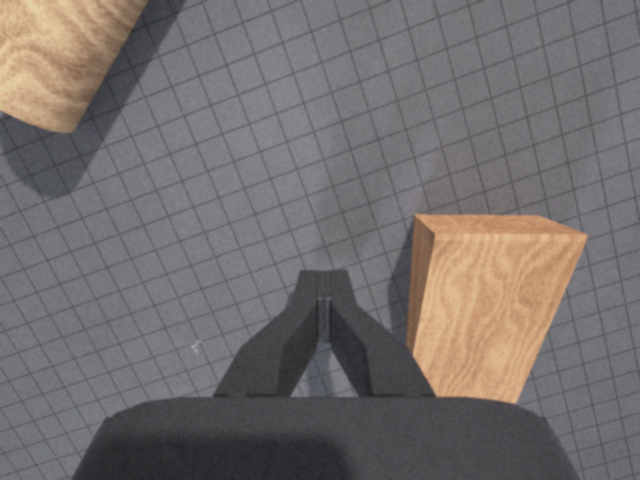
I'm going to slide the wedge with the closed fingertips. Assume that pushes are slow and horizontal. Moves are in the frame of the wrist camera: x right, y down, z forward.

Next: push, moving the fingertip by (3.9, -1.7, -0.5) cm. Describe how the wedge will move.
It slides, and turns clockwise by about 20° (seen from above).

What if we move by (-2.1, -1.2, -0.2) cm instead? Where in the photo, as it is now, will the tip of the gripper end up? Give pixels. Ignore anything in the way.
(260, 256)
